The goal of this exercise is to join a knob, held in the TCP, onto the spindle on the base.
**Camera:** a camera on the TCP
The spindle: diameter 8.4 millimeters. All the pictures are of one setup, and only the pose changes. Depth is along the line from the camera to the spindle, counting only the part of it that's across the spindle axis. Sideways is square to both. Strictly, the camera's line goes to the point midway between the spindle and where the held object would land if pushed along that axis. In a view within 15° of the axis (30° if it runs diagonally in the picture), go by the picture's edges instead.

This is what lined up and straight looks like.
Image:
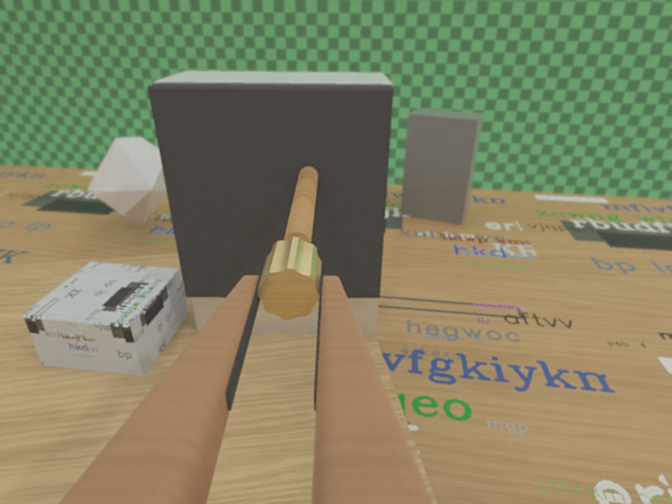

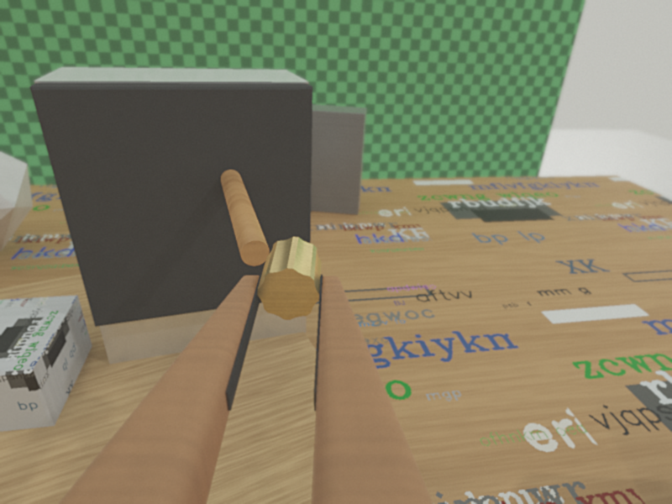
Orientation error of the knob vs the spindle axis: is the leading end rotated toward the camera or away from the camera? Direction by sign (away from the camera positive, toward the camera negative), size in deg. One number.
6

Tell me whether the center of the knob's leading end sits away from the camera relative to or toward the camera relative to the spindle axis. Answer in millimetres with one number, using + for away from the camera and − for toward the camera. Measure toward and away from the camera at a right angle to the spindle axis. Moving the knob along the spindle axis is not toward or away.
3.0

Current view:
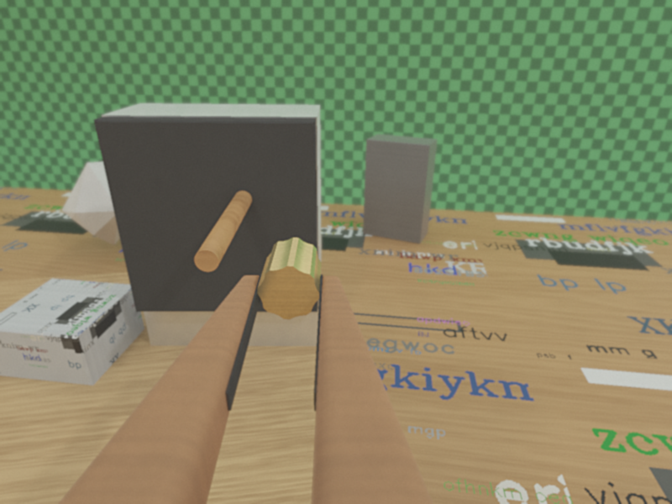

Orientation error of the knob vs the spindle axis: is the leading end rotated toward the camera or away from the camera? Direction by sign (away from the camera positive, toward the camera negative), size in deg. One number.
0

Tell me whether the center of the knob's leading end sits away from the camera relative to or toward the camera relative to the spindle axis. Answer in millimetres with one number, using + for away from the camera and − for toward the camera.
-24.1

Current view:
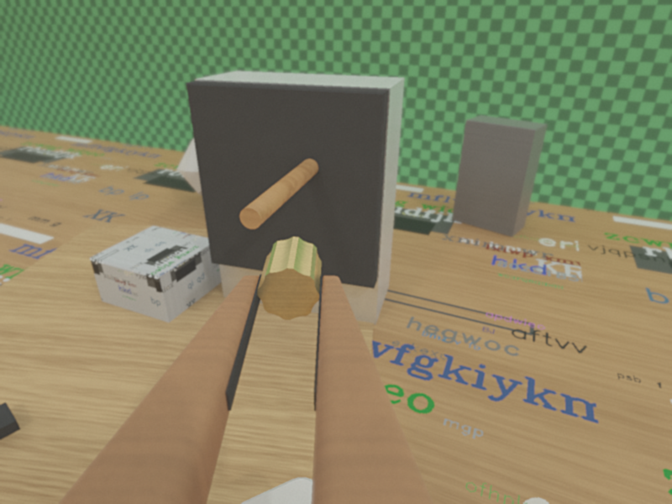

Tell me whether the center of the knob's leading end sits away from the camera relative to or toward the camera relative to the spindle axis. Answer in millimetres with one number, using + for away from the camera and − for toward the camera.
-21.8

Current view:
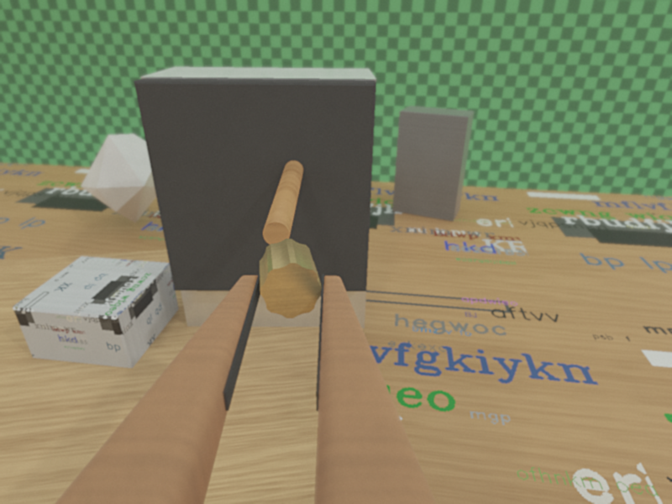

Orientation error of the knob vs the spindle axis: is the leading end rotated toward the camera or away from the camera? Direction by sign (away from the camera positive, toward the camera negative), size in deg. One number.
8

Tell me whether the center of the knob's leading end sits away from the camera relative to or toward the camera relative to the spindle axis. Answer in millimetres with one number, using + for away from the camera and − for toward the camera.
1.2

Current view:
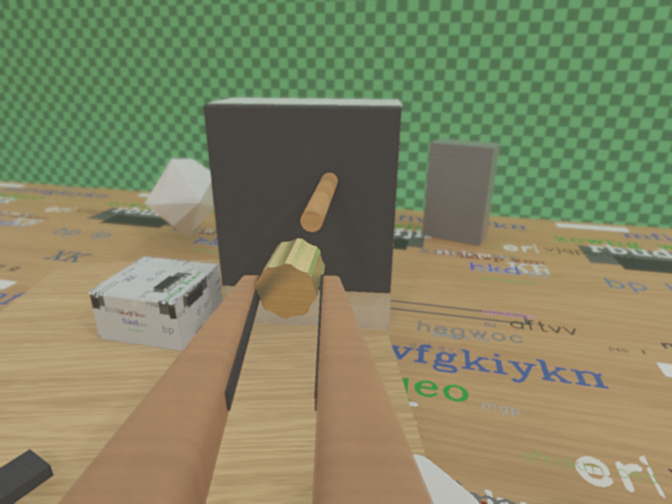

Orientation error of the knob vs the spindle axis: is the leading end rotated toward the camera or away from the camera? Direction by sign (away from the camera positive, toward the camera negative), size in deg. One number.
0

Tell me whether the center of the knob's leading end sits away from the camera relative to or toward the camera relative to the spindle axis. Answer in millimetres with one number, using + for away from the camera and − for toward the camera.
-3.0

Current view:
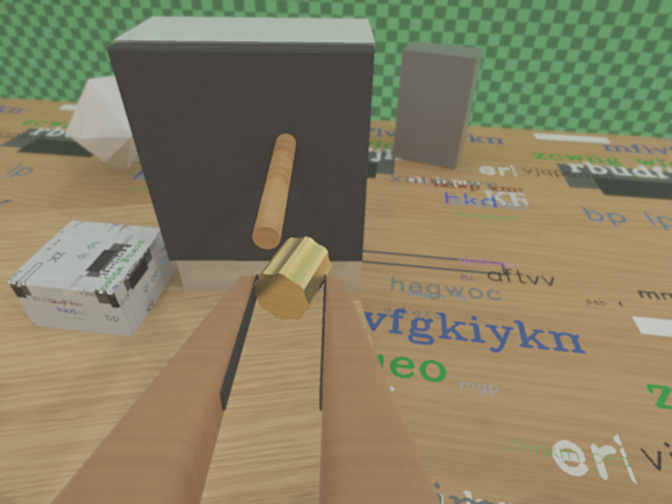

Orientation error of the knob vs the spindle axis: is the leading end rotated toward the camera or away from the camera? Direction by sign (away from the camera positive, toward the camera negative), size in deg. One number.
0

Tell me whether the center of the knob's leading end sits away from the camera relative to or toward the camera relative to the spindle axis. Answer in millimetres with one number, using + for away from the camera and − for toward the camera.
-2.4

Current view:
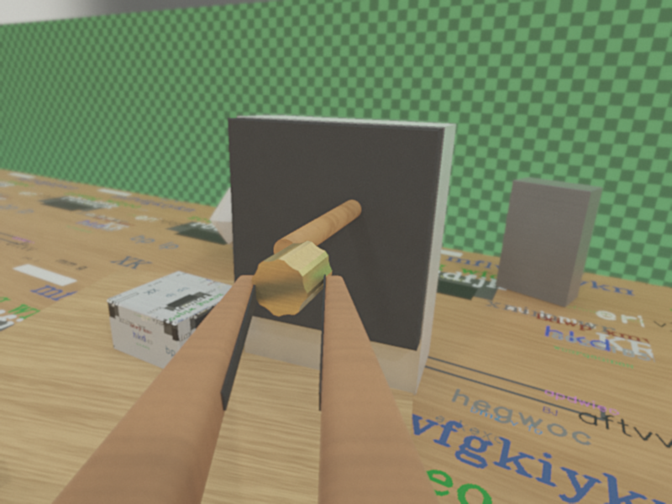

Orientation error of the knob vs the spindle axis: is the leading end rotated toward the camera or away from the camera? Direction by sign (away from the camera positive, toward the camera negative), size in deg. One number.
0

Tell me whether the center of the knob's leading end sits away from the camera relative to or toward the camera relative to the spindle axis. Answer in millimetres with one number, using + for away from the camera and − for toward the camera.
-9.0
